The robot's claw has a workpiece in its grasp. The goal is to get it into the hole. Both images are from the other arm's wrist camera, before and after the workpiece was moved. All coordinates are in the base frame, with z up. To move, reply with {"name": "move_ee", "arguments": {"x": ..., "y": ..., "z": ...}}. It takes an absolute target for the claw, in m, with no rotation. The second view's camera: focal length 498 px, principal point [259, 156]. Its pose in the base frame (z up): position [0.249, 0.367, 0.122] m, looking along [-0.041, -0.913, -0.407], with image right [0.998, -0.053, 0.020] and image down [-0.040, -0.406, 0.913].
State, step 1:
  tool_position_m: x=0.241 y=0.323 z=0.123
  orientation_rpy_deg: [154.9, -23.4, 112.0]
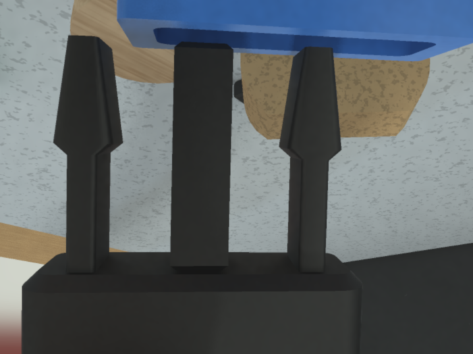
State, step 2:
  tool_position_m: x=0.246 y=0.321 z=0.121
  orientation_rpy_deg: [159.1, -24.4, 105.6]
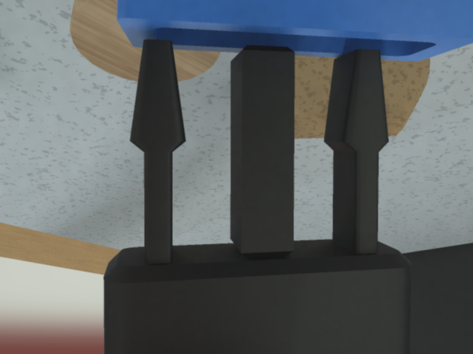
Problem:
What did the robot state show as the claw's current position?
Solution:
x=0.246 y=0.321 z=0.121
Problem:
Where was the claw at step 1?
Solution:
x=0.241 y=0.323 z=0.123
